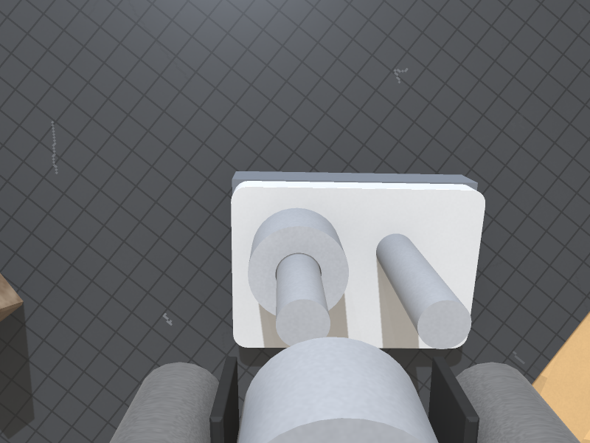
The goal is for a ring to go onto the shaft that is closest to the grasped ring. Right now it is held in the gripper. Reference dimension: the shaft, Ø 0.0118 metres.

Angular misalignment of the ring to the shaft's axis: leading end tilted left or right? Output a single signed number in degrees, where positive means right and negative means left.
+1
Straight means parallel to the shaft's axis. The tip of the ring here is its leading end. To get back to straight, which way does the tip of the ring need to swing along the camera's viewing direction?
Toward the camera
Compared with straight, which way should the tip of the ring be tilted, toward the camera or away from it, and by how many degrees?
Toward the camera, 3°
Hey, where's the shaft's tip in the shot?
(303, 324)
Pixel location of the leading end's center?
(330, 417)
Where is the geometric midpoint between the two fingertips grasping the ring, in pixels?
(333, 430)
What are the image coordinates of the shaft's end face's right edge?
(330, 321)
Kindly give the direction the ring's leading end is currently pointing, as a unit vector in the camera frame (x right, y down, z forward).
[0.00, -0.23, 0.97]
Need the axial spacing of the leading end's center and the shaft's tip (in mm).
30.0
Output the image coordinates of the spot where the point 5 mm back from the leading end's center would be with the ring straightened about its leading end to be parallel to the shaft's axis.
(334, 440)
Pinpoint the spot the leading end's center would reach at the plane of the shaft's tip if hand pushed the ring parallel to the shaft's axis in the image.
(316, 323)
